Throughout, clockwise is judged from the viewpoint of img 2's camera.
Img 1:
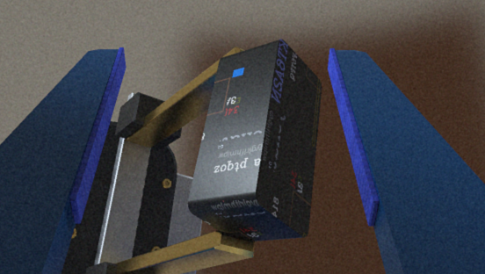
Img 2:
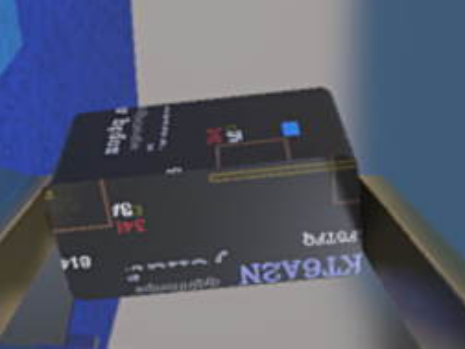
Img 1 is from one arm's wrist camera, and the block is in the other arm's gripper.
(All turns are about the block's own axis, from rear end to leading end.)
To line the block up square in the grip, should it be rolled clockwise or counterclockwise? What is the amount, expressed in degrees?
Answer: 7.0° clockwise
